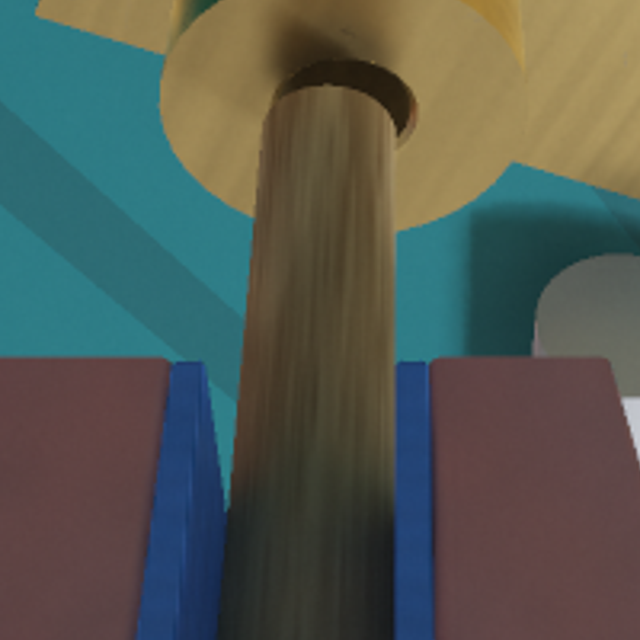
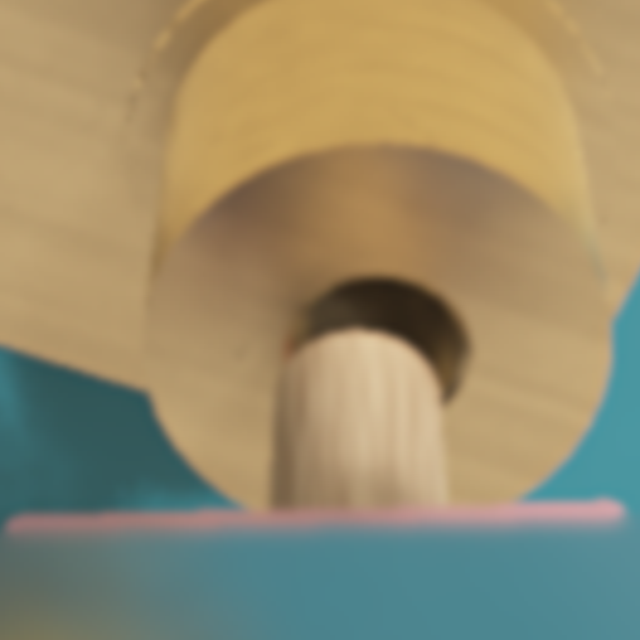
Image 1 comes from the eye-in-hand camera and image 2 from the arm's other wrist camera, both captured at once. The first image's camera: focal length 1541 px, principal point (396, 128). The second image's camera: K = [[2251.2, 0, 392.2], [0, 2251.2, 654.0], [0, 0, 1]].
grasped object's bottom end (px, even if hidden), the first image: (329, 121)
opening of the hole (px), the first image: (344, 113)
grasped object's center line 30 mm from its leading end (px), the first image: (309, 565)
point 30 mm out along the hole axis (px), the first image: (328, 543)
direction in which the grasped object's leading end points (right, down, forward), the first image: [0.00, -0.70, 0.72]
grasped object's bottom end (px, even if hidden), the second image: (355, 390)
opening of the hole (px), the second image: (377, 354)
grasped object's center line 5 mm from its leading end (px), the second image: (356, 450)
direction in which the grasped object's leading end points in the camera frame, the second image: [-0.02, -0.65, 0.76]
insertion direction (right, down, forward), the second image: [-0.02, -0.65, 0.76]
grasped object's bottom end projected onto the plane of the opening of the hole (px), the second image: (355, 369)
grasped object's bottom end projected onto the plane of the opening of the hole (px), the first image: (330, 100)

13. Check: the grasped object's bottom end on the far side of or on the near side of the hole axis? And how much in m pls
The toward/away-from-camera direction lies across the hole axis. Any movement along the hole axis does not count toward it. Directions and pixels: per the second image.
far side, 0.001 m

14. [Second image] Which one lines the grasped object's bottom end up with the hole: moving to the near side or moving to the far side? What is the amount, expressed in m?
near side, 0.001 m
